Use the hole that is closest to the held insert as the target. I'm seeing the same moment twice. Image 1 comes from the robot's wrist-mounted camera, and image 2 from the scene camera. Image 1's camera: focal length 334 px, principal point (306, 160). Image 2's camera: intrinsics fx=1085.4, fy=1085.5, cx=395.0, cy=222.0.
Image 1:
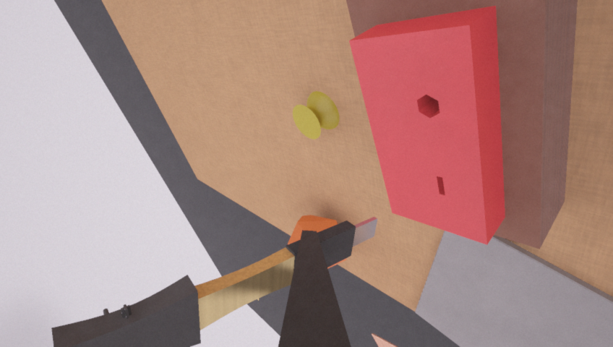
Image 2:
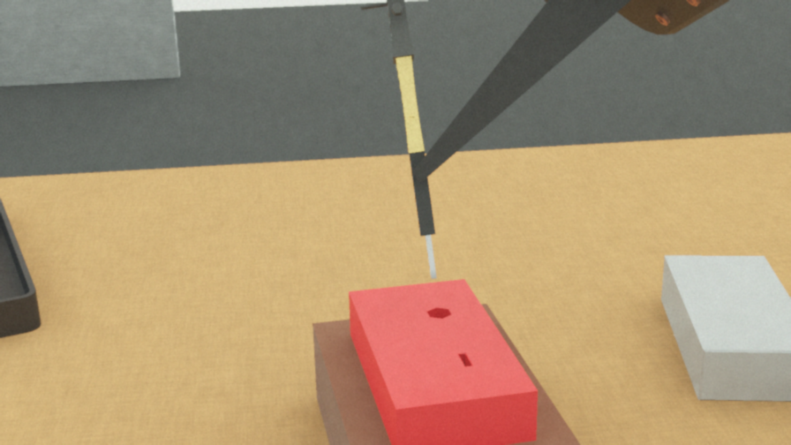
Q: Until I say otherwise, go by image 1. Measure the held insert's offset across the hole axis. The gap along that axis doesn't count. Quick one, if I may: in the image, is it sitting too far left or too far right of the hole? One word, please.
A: left

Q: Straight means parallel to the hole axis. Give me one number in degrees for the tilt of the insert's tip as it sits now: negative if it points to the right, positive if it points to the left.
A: -14.8°

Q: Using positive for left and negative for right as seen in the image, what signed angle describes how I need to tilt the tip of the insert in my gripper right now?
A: 14.8°

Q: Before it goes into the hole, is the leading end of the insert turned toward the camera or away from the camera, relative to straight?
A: away

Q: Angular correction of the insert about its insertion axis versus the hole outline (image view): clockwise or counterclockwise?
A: counterclockwise

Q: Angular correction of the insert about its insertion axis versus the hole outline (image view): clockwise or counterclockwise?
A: counterclockwise

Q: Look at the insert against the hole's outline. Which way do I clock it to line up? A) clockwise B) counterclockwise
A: B

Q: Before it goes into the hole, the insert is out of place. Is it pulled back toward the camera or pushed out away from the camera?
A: Pushed out

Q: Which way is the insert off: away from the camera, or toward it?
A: away

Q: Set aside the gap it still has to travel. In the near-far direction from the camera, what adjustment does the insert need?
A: Move it nearer the camera.
